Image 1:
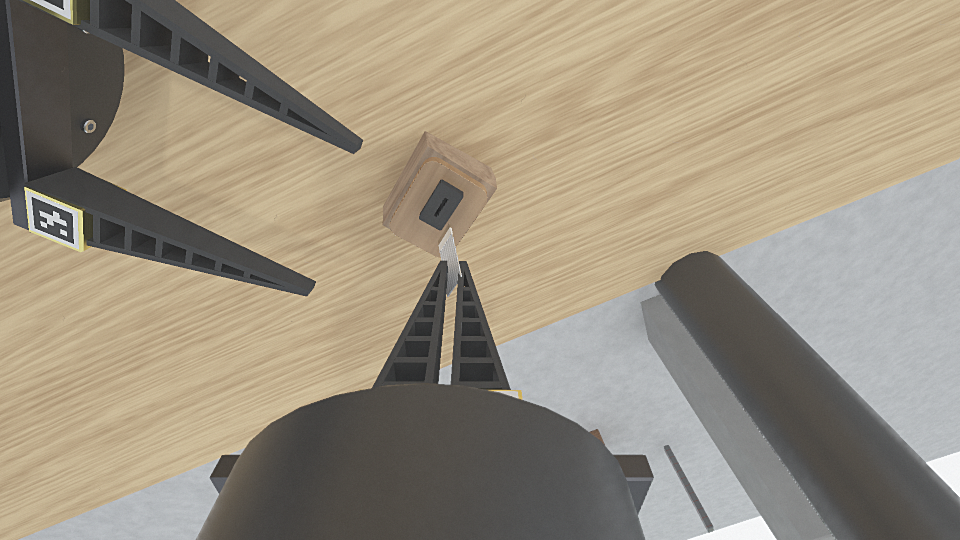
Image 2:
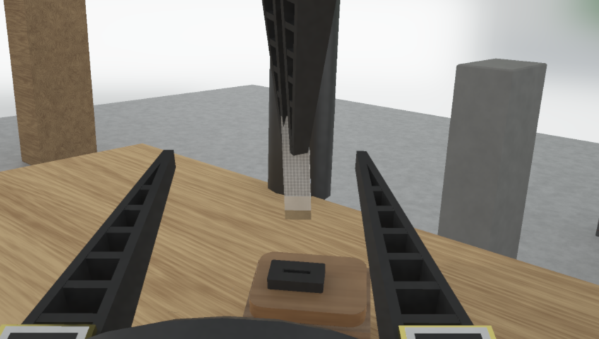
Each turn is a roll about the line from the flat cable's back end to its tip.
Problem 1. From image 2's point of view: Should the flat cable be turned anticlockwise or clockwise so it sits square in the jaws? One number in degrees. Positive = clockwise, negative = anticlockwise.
-31
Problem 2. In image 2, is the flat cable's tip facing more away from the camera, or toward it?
away
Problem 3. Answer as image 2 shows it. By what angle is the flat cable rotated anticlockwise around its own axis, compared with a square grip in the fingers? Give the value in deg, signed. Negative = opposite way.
-31
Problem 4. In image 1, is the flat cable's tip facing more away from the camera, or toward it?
away
